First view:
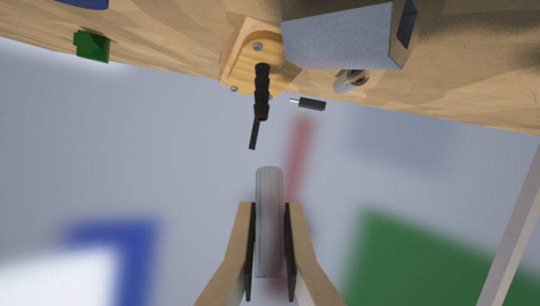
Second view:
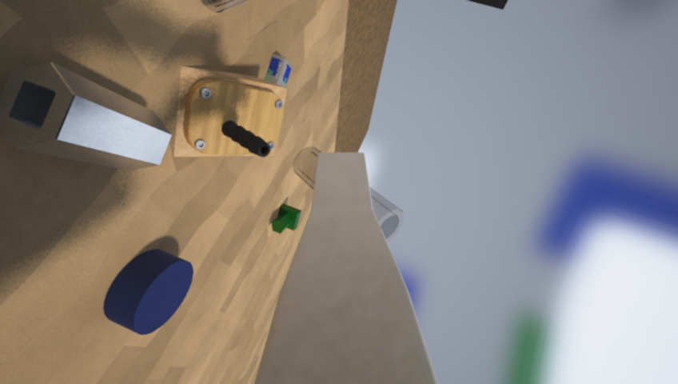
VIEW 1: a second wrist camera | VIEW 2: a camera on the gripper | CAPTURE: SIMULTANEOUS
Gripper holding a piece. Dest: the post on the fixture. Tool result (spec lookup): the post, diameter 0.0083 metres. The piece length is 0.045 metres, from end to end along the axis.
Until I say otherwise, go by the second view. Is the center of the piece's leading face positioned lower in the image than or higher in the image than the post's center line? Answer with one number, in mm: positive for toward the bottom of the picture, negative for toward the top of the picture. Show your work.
Leading end at [307, 161], post at [264, 150]
Gap along the axis ≈ 25.7 mm
Pushed straight on, it lands at [268, 139]
Its miss has a component of 11.3 px toward the top of the picture
Scale that way ≈ 2.29 px/mm
Offset = 11.3 / 2.29 = 4.9 mm
So: -4.9

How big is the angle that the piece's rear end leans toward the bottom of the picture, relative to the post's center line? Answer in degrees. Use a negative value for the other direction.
+6

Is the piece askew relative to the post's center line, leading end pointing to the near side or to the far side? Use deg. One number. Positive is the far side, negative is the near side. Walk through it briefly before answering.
Leading end at [307, 161]
30 mm back along its center line: [355, 201]
If it were straight, that would be at [366, 196]
The difference has a component of 5.7 px to the near side
At about 1.46 px/mm, that's 5.7 / 1.46 = 3.9 mm
Its rear end leans asin(3.9 / 30) = 7° that way, so its leading end points to the far side
So: +7
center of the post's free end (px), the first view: [261, 118]
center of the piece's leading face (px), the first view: [269, 170]
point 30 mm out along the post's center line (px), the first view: [259, 178]
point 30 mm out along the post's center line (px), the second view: [310, 178]
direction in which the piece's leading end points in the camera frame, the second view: [-0.59, -0.49, 0.64]
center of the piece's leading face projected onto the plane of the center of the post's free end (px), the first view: [269, 121]

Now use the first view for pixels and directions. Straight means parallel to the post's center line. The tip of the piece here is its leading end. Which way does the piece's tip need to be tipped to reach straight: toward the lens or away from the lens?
Toward the lens, by 10°.

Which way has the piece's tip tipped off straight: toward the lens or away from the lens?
Away from the lens, by 10°.
